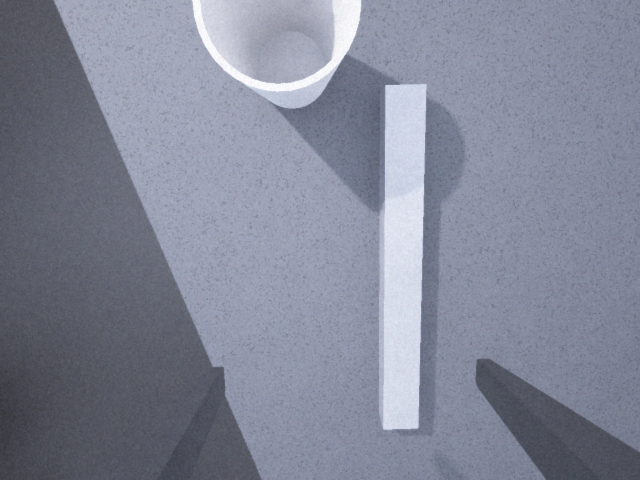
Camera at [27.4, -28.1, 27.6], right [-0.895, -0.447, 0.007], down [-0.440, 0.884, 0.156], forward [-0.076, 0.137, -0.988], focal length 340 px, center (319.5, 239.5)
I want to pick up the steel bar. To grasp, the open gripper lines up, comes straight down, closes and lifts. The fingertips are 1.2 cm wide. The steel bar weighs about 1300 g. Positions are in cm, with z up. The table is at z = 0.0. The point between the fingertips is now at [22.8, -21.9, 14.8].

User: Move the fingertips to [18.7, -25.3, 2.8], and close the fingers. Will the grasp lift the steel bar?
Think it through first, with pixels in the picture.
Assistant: Open fingertips: [336, 274] and [472, 270]
Their height above the table: 2.8 cm
Way in: clear.
Between the pads: nothing. They close 0.6 cm short of it.
Answer: No.

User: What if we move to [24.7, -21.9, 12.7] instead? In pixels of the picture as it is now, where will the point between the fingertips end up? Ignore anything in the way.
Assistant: [309, 332]

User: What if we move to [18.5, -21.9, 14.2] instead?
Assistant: [438, 407]
